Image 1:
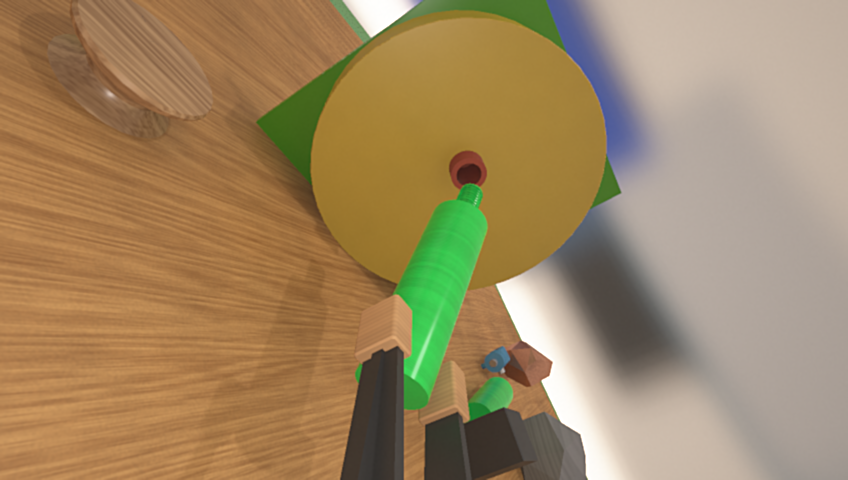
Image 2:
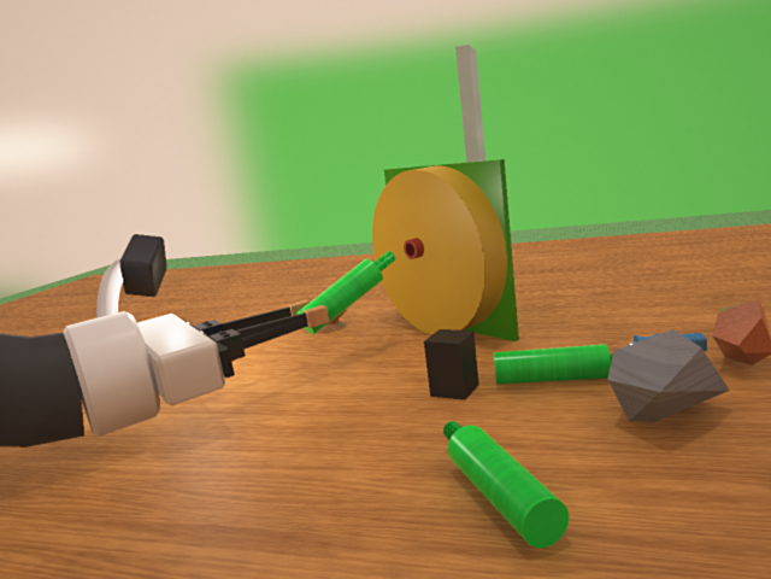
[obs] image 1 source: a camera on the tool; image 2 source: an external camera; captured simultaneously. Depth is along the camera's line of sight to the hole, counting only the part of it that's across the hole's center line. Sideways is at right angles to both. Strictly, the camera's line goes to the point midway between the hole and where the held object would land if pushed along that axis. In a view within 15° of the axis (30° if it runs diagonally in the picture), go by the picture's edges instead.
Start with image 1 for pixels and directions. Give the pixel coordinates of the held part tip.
[471, 193]
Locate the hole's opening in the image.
[469, 175]
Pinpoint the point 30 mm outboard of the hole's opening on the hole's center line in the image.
[480, 207]
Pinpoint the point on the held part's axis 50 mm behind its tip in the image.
[437, 276]
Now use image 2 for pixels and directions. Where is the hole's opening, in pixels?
[410, 249]
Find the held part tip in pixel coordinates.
[391, 255]
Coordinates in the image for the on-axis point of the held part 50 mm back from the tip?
[346, 291]
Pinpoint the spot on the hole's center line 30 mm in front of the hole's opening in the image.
[381, 257]
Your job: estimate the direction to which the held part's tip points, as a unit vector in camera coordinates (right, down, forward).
[0.72, -0.59, 0.37]
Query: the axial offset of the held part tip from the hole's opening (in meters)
0.0185 m
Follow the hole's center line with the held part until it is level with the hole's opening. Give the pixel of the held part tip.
[409, 250]
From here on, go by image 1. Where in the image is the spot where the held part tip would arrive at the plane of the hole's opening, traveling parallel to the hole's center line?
[465, 173]
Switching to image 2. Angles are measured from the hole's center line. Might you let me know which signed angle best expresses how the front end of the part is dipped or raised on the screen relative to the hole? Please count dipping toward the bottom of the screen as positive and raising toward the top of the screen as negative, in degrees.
-21°
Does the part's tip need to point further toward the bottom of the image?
Yes
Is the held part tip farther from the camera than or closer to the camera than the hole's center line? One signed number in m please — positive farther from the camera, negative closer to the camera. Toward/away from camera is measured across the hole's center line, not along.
0.0017
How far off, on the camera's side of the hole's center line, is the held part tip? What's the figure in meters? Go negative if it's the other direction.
-0.0017
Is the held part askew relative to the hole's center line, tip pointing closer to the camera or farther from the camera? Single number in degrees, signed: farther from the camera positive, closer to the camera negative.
-10
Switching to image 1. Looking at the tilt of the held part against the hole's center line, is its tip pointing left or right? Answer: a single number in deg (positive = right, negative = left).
23
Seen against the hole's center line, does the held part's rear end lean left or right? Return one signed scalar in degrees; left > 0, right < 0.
23
